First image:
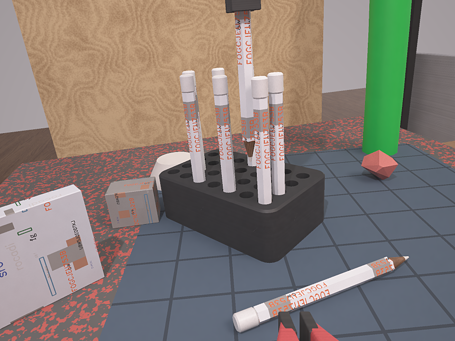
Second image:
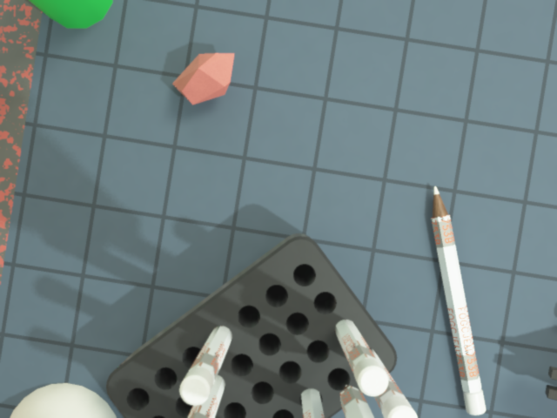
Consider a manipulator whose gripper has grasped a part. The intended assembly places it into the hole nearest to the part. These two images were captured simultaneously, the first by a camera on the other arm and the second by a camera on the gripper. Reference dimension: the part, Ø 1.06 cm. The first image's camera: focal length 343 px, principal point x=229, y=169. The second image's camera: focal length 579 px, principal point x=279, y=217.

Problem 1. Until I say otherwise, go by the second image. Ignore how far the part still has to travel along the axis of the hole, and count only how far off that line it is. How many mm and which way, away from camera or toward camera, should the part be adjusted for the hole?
3.9 mm away from the camera.
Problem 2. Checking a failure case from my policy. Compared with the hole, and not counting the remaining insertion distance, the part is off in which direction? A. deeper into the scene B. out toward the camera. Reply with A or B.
B
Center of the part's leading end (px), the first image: x=250, y=161
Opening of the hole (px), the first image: x=246, y=194
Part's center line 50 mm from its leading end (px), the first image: x=246, y=93
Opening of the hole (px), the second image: x=338, y=379
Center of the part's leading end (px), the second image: x=346, y=386
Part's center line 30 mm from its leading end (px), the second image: x=355, y=407
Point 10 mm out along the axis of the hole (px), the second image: x=340, y=385
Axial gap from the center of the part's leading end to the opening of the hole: 26.6 mm
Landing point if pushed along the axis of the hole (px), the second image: x=340, y=370
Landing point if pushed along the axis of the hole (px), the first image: x=252, y=194
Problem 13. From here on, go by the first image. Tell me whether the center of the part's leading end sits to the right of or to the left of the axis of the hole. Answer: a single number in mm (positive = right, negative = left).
4.6
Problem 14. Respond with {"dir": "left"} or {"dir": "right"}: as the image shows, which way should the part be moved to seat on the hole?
{"dir": "left"}
